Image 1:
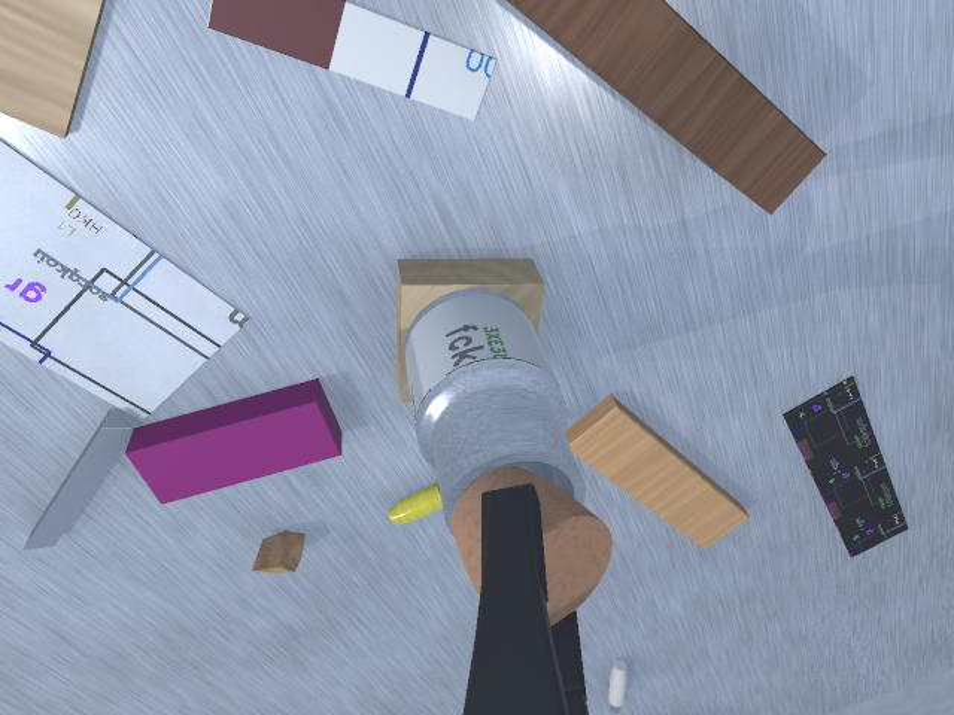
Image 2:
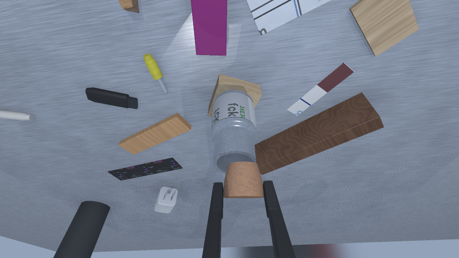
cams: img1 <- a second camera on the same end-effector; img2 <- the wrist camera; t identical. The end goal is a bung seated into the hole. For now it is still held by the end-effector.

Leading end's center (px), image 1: (495, 507)
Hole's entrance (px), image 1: (516, 505)
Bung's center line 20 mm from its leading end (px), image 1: (546, 567)
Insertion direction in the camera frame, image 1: [-0.18, -0.56, 0.81]
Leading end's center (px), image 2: (242, 164)
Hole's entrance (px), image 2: (234, 163)
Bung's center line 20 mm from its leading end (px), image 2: (243, 192)
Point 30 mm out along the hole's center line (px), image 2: (235, 201)
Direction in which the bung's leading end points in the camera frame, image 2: [0.00, -0.93, 0.38]
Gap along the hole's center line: 4 mm
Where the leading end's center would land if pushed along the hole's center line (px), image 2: (242, 160)
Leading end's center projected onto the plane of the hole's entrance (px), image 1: (491, 494)
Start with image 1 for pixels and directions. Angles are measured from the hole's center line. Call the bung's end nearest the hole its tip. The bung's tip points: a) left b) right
a
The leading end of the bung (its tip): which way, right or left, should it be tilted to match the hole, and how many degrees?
Right, 20°
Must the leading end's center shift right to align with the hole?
Yes
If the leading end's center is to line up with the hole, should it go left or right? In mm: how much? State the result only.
Right, 5 mm
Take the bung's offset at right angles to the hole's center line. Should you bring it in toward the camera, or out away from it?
Out away from it
